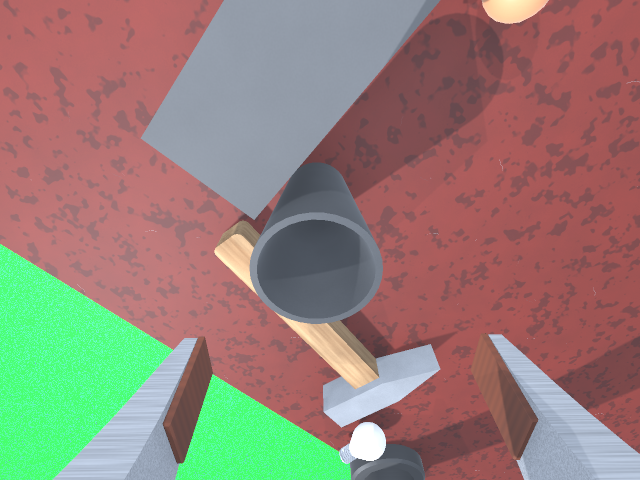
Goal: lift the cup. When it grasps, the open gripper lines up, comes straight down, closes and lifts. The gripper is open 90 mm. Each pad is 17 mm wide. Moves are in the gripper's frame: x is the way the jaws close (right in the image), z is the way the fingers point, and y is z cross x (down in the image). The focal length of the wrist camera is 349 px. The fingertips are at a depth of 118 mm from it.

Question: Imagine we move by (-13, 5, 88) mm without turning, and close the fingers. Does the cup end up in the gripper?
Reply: Yes.

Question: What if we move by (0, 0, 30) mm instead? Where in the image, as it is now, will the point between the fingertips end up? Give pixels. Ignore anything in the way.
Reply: (337, 297)

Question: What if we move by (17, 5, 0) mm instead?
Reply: (392, 363)

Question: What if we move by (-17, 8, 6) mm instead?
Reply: (293, 356)

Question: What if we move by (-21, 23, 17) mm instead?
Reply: (286, 363)
